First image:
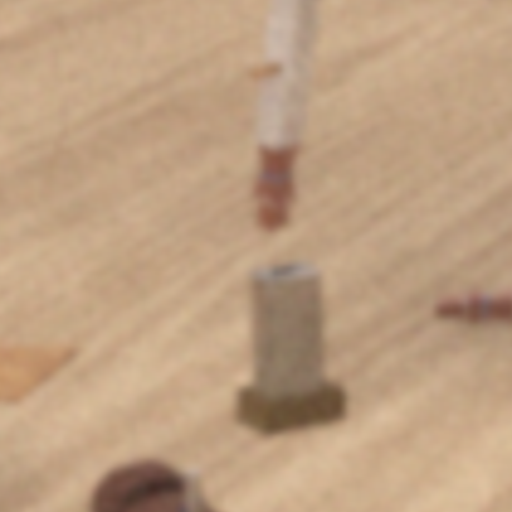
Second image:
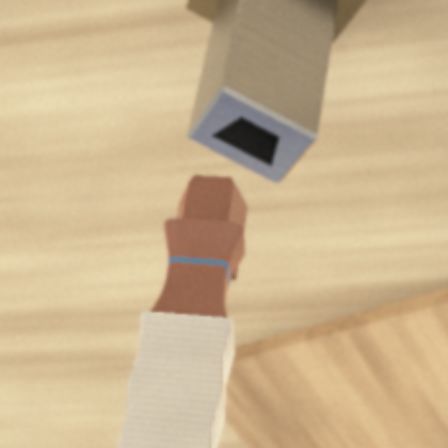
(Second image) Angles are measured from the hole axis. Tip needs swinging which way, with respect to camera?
Away from the camera.
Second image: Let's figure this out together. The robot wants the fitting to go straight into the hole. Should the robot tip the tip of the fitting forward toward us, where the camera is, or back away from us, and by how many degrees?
Back away from us, 10 degrees.
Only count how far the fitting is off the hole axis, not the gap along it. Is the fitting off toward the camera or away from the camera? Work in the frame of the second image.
toward the camera
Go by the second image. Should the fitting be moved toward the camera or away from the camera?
away from the camera
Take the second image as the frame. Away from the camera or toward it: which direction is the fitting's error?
Toward the camera.
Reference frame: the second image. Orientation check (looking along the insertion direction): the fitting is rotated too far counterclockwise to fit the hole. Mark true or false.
True
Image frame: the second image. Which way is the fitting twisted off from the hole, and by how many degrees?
Counterclockwise, 30°
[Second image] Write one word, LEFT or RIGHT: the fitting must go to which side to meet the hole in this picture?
RIGHT
